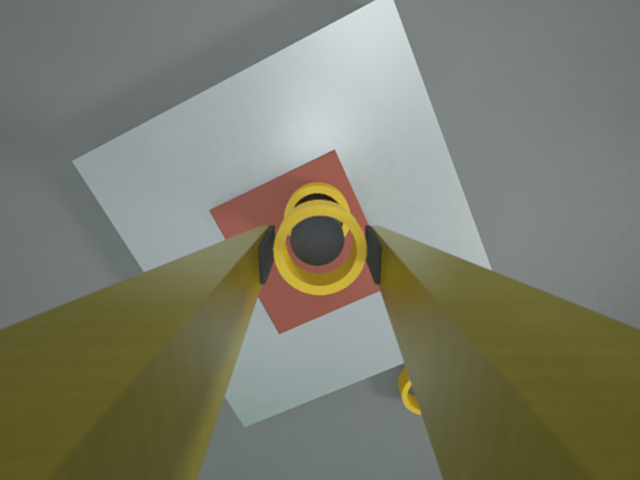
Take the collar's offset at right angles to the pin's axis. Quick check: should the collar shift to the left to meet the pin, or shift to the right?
It should shift to the left.
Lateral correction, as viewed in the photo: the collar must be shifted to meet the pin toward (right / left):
Left
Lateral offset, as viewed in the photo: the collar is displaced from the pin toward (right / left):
Right
